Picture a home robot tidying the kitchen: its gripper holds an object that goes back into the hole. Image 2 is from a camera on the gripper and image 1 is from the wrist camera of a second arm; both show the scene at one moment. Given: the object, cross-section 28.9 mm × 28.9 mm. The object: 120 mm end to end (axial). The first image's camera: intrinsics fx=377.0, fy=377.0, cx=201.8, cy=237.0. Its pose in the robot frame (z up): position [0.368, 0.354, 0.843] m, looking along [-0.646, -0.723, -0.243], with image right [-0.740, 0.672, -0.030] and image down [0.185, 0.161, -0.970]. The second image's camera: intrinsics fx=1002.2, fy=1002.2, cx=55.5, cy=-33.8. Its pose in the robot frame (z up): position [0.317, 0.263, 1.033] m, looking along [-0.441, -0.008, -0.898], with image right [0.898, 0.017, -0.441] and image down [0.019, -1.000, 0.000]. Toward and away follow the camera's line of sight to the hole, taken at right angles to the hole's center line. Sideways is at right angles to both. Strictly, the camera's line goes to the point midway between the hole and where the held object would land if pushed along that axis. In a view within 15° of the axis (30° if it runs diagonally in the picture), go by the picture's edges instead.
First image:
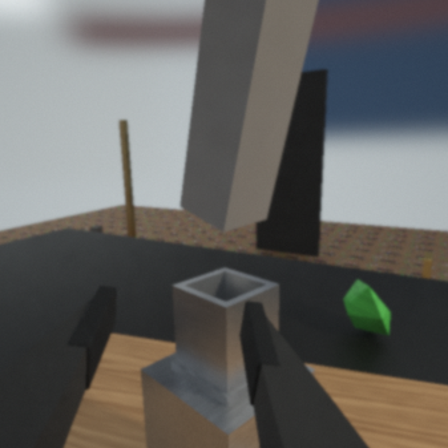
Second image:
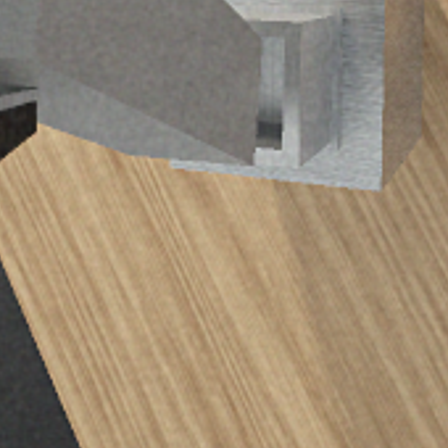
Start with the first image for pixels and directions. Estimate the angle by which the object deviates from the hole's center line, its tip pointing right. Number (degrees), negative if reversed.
-10
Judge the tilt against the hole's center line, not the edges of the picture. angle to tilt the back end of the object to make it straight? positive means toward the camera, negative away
-13°
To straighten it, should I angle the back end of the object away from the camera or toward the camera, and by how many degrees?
Away from the camera, 13 degrees
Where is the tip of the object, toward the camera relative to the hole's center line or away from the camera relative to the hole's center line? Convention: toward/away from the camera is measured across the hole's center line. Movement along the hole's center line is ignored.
toward
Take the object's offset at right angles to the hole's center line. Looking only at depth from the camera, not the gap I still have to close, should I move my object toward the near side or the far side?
Toward the far side.
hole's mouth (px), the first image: x=225, y=284
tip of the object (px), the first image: x=223, y=212
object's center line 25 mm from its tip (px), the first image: x=232, y=160
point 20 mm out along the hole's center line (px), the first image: x=224, y=246
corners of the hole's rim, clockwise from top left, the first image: x=184, y=285, x=225, y=271, x=267, y=284, x=225, y=301
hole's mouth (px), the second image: x=228, y=90
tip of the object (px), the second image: x=196, y=98
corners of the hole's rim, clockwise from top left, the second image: x=177, y=32, x=284, y=37, x=282, y=150, x=175, y=139
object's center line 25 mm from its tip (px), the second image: x=164, y=78
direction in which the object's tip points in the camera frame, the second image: [0.39, 0.28, 0.88]
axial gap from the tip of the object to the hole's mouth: 37.3 mm
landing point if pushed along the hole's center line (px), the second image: x=240, y=81
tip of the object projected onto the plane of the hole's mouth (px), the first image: x=224, y=287
